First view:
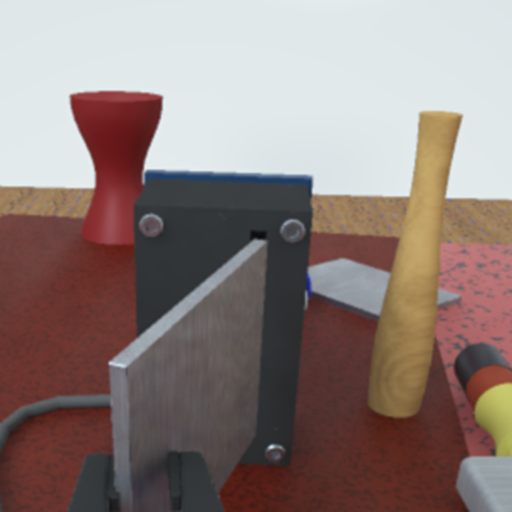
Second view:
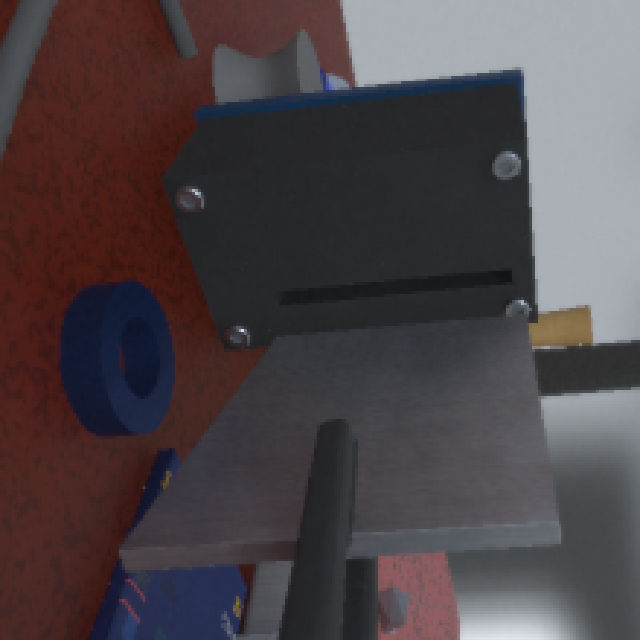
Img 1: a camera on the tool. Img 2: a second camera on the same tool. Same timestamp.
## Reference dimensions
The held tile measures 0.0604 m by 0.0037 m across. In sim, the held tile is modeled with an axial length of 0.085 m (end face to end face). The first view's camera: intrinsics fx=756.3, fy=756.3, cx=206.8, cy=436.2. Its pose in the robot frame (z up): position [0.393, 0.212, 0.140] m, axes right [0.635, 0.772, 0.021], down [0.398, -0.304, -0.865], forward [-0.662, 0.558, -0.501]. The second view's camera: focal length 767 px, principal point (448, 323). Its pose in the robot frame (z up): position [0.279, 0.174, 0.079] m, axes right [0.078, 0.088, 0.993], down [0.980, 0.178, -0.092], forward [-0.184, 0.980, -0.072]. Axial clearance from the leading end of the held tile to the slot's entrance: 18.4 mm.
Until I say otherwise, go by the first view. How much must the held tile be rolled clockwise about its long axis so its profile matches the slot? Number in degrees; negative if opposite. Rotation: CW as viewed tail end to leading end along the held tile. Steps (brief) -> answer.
Across its leading end, its midline runs from (249, 342) to (261, 344)
Matched to the slot, that would run from (249, 342) to (261, 344)
So it's rolled about 0°
So: 0

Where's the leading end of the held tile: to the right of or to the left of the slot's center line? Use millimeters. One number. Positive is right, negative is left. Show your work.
Leading end at (255, 343), slot at (253, 329)
Gap along the axis ≈ 18.4 mm
Pushed straight in, it lands at (256, 320)
Its miss has a component of 2.2 px right
Scale that way ≈ 3.22 px/mm
Offset = 2.2 / 3.22 = 0.7 mm
So: 0.7

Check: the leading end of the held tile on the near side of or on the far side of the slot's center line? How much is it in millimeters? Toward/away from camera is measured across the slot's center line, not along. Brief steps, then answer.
The first view: leading end at (255, 343), slot at (253, 329)
The second view: leading end at (401, 331), slot at (393, 288)
Let g be the gap along the axis, d the offset away from the first view's camera, and s the offset to the right in the first view
s ≈ 0.7 mm
In the first view it looks 3.9 mm out along the axis: 0.37 g + 0.93 d = 3.9
In the second view it looks 10.1 mm out along the axis: 0.56 g + 0.22 d + 0.8 s = 10.1
Solving: g = 18.2 mm, d = -3.1 mm
So: 3.1 mm to the near side

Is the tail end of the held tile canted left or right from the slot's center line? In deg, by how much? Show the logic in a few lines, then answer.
Leading end at (255, 343)
50 mm back along its center line: (190, 422)
If it were straight, that would be at (252, 428)
The difference has a component of 62.5 px left
At about 4.27 px/mm, that's 62.5 / 4.27 = 14.6 mm
Its tail end leans asin(14.6 / 50) = 17° that way, so its leading end points right
So: 17° left

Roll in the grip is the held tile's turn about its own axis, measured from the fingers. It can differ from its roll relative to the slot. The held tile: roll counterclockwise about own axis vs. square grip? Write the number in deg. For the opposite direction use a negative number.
0
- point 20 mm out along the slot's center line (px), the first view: (252, 355)
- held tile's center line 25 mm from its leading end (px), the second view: (389, 372)
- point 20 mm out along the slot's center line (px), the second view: (387, 335)
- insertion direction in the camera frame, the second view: [0.00, -0.59, 0.81]
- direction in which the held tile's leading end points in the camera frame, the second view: [0.05, -0.33, 0.94]
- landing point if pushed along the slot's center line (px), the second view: (405, 289)
